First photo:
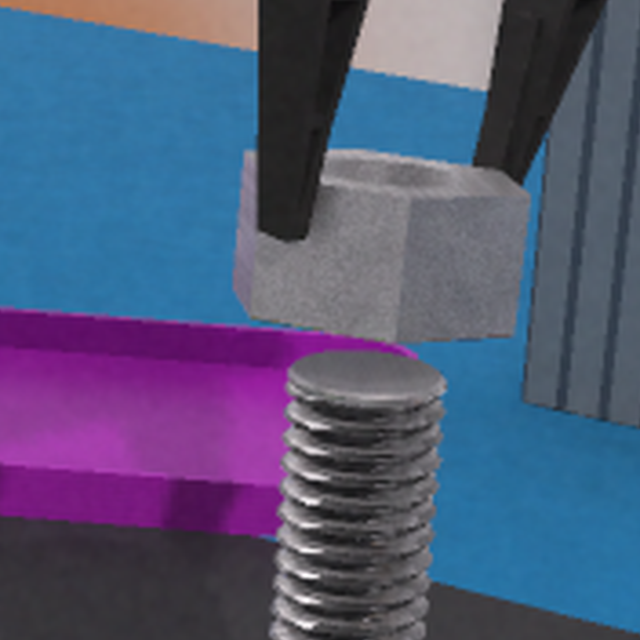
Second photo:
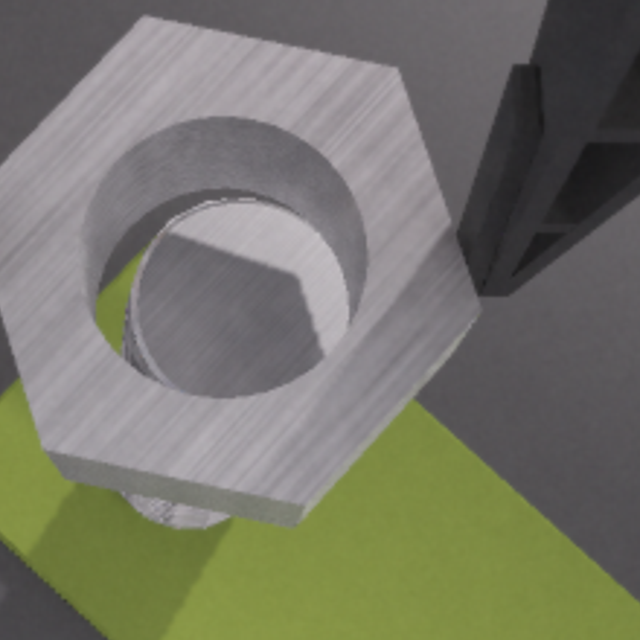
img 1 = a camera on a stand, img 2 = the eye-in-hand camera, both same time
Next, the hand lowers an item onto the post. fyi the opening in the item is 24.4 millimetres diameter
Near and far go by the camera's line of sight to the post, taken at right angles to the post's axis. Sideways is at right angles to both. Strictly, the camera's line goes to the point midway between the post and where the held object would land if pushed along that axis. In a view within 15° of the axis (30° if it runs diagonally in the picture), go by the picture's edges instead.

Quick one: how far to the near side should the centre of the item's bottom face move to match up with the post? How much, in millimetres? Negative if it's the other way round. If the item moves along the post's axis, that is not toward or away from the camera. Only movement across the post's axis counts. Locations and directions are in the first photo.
4
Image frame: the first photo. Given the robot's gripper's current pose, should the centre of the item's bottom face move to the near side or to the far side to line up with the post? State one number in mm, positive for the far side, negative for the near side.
-4
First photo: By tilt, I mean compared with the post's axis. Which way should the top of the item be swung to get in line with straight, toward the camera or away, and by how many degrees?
Toward the camera, 5.1°
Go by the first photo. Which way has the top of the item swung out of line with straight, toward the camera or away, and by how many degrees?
Away from the camera, 5.1°
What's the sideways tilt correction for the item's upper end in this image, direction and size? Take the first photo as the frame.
Left, 1.8°
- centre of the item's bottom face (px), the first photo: (370, 313)
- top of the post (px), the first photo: (367, 371)
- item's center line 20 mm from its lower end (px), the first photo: (385, 175)
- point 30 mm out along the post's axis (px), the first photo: (382, 168)
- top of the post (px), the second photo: (244, 306)
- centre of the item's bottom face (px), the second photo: (222, 310)
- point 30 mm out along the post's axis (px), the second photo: (281, 213)
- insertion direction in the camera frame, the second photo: [-0.09, 0.16, 0.98]
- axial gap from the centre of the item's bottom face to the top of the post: 8 mm
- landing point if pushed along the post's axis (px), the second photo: (215, 330)
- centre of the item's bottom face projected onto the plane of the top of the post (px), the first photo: (366, 364)
